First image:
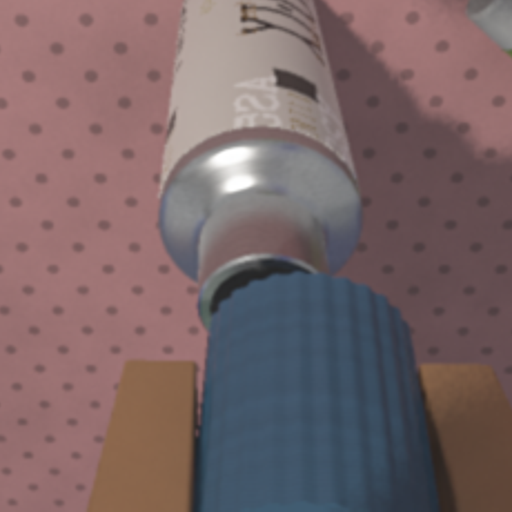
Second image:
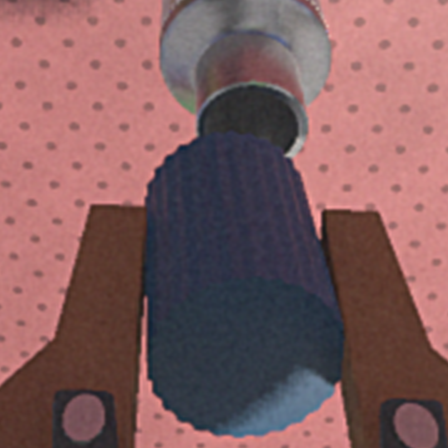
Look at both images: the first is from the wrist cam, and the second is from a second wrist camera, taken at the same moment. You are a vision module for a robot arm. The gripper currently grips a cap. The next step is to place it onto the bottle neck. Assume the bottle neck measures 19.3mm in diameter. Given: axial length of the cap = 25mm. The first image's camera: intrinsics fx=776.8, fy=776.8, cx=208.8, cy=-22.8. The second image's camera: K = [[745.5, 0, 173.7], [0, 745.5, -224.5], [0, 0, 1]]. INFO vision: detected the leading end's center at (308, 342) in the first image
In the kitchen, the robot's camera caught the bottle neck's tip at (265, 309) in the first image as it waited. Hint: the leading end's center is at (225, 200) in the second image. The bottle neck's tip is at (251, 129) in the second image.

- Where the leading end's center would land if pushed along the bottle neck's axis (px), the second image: (222, 151)
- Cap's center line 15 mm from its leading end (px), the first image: (312, 464)

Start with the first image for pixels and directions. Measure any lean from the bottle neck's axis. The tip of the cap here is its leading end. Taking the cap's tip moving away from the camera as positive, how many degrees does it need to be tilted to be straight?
4.8°

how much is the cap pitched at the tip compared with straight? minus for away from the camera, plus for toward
+4.8°

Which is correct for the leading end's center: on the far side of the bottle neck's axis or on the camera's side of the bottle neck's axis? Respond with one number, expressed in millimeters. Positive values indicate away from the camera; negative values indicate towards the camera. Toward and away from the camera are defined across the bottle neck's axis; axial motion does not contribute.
-4.3

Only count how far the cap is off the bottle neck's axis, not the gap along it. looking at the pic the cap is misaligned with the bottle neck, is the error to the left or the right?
to the right

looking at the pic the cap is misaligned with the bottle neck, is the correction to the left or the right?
to the left
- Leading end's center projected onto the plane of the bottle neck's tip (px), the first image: (301, 283)

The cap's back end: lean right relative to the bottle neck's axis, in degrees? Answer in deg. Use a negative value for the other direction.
-4.5
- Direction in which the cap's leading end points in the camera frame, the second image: [-0.04, -0.23, 0.97]
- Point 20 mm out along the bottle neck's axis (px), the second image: (262, 236)

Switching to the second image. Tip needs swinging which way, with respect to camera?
Toward the camera.

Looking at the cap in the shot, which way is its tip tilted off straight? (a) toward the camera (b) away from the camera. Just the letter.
b
